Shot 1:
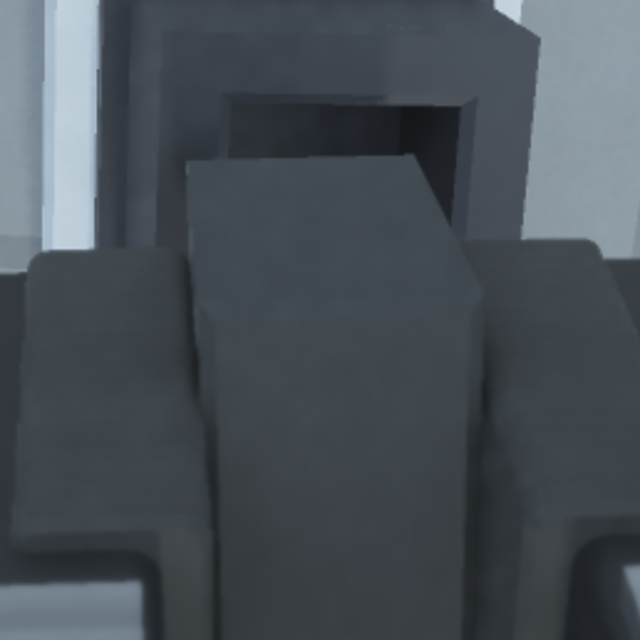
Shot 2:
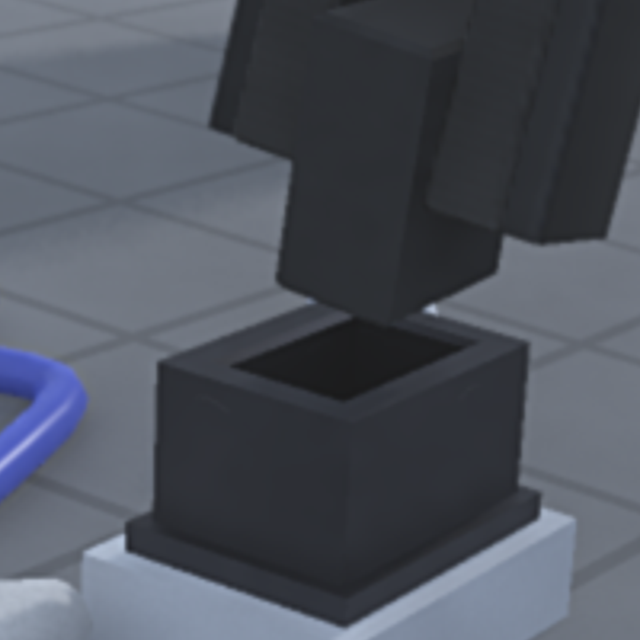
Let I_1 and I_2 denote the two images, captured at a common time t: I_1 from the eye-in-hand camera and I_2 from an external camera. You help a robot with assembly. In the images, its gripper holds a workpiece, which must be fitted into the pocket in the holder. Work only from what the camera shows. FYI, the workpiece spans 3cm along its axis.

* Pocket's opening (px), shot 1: [338, 282]
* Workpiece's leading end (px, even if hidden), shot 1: [300, 327]
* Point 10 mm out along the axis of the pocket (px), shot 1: [369, 328]
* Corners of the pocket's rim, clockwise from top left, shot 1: [232, 105], [464, 108], [435, 445], [217, 449]
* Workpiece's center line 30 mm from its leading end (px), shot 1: [342, 514]
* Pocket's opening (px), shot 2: [349, 351]
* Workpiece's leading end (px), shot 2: [387, 284]
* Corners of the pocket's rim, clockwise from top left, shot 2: [222, 361], [357, 308], [471, 341], [341, 398]
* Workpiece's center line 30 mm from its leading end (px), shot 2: [432, 15]
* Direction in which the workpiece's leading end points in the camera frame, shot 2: [-0.21, 0.89, 0.40]
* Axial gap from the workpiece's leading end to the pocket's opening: 8.6 mm
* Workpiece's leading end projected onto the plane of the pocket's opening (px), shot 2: [383, 360]
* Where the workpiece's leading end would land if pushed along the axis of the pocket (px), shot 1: [277, 287]

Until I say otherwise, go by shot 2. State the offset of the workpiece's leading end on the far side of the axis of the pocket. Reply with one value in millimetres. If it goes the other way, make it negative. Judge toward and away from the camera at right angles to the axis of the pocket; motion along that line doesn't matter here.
-2.1

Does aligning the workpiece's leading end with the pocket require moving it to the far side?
Yes

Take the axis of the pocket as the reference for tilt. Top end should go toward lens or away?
away

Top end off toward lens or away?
toward

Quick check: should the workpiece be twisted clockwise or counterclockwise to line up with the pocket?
clockwise

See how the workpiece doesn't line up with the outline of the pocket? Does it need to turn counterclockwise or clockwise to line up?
clockwise

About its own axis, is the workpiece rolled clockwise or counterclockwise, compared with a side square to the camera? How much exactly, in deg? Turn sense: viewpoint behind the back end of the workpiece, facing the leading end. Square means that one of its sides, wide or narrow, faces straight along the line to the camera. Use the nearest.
Clockwise, 29°
